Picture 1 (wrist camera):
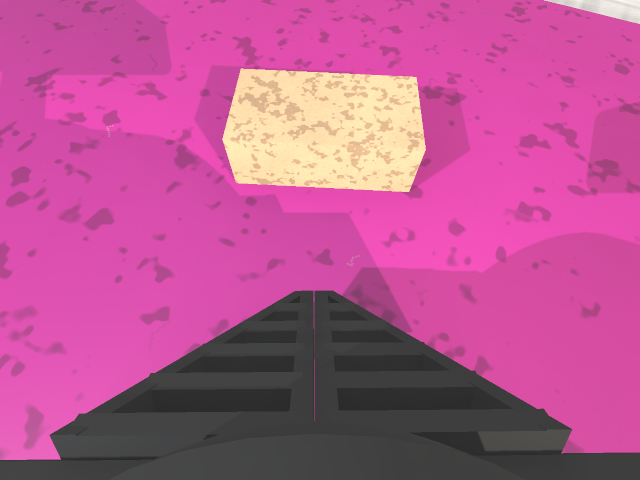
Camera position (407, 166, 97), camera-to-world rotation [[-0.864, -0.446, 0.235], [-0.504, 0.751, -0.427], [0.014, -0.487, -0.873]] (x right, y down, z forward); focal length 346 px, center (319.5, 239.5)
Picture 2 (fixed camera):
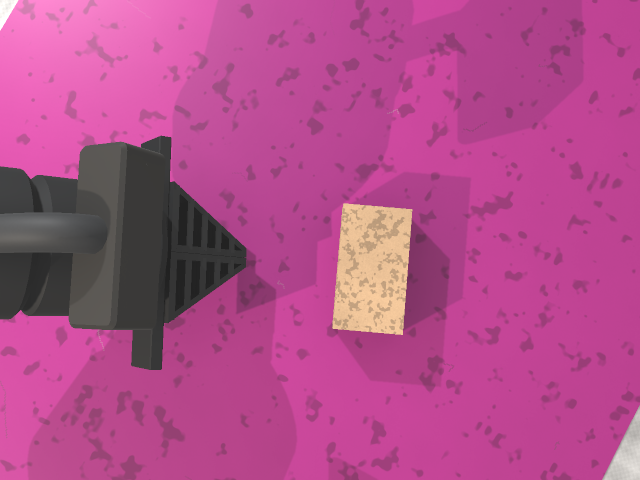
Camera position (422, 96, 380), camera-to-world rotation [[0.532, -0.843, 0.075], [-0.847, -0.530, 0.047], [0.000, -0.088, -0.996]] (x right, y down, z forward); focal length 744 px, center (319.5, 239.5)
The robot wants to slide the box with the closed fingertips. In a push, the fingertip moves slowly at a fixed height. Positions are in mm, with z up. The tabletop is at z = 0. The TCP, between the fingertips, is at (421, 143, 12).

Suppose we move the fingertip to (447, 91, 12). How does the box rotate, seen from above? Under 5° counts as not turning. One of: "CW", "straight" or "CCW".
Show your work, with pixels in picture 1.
The push goes from (314, 313) to (325, 143).
In picture 1, it goes mostly up.
The center of mass is at (325, 130).
The push's line passes through the center of mass.
Pushing up, through the center of mass, slides it with almost no turn.
Answer: straight
